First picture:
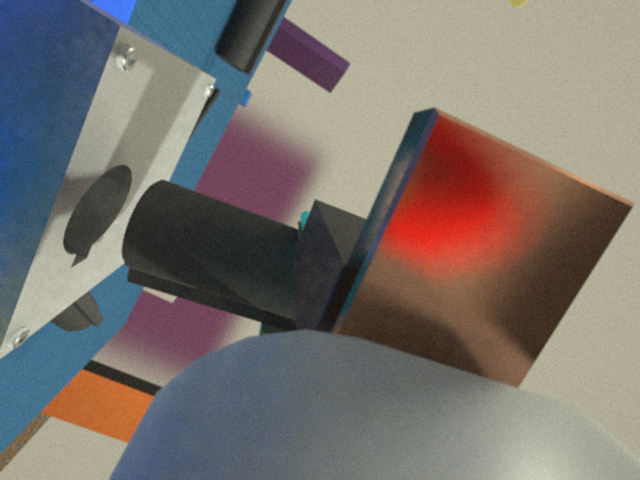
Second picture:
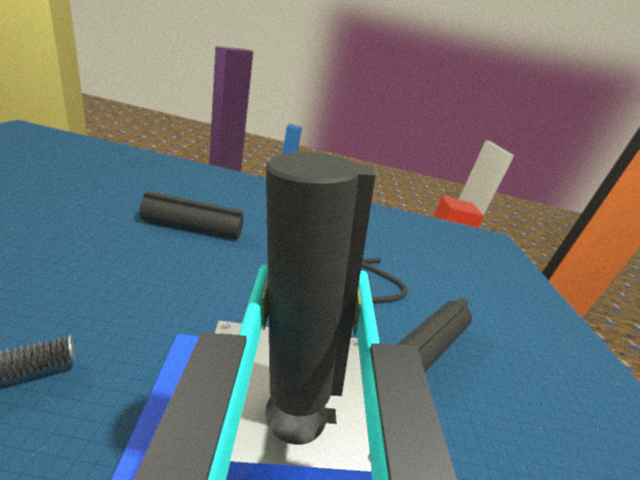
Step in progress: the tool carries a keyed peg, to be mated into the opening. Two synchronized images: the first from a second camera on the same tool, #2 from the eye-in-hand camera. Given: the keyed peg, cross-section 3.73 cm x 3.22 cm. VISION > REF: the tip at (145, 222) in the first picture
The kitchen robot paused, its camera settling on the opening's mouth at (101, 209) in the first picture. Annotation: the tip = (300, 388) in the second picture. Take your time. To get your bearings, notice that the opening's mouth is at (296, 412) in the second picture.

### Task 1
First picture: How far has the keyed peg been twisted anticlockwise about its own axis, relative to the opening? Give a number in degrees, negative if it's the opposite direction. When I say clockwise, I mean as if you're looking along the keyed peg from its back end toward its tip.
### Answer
-3

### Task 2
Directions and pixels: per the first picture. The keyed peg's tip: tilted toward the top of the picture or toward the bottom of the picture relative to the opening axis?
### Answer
Down

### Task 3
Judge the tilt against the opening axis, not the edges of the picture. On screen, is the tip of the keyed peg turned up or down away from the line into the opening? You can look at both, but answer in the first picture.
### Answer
down

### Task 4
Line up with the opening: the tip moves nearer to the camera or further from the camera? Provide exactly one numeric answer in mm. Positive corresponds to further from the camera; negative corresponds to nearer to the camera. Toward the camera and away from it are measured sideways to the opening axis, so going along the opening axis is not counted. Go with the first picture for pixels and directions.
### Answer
-5.2

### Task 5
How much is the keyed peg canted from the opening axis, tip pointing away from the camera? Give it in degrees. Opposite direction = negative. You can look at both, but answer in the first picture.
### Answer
3

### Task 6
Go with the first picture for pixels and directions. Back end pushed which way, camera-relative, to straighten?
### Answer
Away from the camera.

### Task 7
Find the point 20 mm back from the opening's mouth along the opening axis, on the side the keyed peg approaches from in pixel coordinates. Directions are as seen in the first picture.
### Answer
(161, 238)

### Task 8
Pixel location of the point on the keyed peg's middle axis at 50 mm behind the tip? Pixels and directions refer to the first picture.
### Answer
(282, 269)

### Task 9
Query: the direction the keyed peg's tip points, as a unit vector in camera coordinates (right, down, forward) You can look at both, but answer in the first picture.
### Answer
[-0.92, -0.34, -0.18]

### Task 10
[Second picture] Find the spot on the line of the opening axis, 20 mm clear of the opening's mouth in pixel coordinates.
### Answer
(303, 388)

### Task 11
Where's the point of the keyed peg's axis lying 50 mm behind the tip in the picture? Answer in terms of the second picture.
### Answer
(304, 315)

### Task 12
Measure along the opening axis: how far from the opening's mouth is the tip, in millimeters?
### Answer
11.9 mm

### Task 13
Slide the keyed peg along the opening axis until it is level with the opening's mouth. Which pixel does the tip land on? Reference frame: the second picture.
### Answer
(296, 402)

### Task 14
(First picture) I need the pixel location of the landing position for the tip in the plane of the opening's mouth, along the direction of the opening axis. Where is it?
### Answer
(111, 205)

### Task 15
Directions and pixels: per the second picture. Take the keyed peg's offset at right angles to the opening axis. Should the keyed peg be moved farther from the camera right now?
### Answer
No
